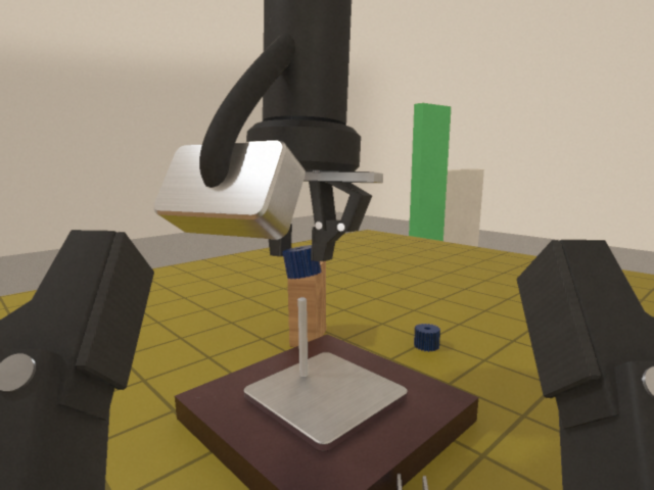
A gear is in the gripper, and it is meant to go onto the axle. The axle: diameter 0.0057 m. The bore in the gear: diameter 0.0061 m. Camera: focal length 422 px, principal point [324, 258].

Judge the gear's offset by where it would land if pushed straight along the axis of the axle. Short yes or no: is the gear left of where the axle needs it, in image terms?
No
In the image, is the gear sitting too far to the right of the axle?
Yes
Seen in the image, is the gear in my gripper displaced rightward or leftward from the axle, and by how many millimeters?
Rightward, 2 mm
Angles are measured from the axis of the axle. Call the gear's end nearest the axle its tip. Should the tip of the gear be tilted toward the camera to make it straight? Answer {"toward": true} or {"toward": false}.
{"toward": false}
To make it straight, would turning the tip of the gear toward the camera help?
No
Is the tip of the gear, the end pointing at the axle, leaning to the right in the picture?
Yes
